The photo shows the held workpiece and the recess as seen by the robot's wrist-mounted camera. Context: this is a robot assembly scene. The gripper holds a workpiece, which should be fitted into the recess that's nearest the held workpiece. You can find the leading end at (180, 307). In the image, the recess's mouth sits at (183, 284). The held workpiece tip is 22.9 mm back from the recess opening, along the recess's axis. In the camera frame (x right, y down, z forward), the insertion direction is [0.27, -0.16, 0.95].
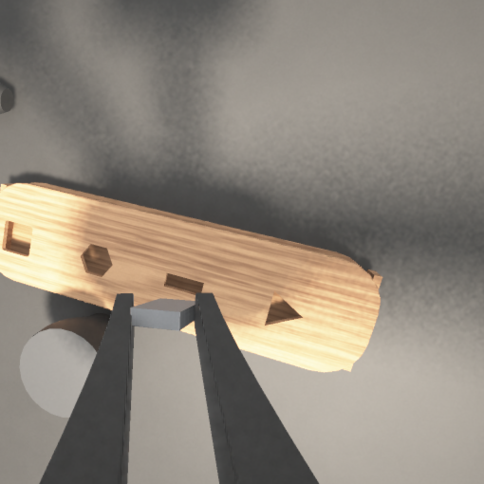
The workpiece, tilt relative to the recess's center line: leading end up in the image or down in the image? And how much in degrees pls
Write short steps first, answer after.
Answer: Leading end at (180, 307)
30 mm back along its center line: (157, 317)
If it were straight, that would be at (162, 336)
The difference has a component of 17.9 px up in the image
At about 3.05 px/mm, that's 17.9 / 3.05 = 5.9 mm
Its tail end leans asin(5.9 / 30) = 11° that way, so its leading end points down in the image
Final answer: Down, 11°

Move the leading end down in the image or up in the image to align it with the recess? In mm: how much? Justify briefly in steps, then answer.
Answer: Leading end at (180, 307), recess at (183, 284)
Gap along the axis ≈ 22.9 mm
Pushed straight in, it lands at (190, 290)
Its miss has a component of 5.6 px down in the image
Scale that way ≈ 2.23 px/mm
Offset = 5.6 / 2.23 = 2.5 mm
Final answer: Up, 2.5 mm

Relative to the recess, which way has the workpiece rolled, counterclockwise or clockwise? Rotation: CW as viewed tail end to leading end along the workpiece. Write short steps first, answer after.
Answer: Across its leading end, its midline runs from (180, 314) to (180, 299)
Matched to the recess, that would run from (178, 314) to (182, 300)
So it's rolled about 13° counterclockwise
Final answer: Counterclockwise

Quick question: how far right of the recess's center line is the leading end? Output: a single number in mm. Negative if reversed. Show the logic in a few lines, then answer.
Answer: Leading end at (180, 307), recess at (183, 284)
Gap along the axis ≈ 22.9 mm
Pushed straight in, it lands at (190, 290)
Its miss has a component of 6.6 px right
Scale that way ≈ 2.29 px/mm
Offset = 6.6 / 2.29 = 2.9 mm
Final answer: 2.9

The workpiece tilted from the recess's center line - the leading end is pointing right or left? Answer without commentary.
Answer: Right

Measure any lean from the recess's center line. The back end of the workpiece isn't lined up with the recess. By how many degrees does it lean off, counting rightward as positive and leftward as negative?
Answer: -3°
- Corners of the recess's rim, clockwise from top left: (166, 272), (203, 282), (200, 296), (163, 286)
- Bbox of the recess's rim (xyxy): [163, 272, 203, 296]
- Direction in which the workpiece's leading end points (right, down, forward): [0.32, 0.04, 0.95]
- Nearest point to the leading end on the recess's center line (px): (173, 300)
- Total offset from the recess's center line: 3.8 mm
